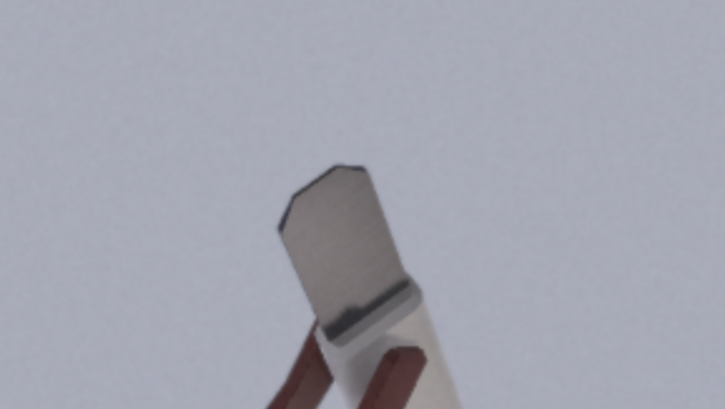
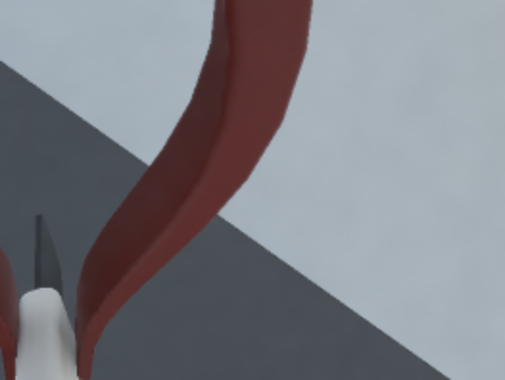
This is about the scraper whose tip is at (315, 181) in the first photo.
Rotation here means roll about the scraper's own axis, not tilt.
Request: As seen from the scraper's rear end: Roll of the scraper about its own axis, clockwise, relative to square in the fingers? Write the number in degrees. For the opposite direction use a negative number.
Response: -18
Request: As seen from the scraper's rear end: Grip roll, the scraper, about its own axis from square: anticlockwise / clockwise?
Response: anticlockwise
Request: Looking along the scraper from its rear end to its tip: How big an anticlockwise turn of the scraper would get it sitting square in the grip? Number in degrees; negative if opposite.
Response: -18
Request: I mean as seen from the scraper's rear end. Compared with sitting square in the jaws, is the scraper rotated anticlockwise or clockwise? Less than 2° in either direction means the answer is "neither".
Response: anticlockwise
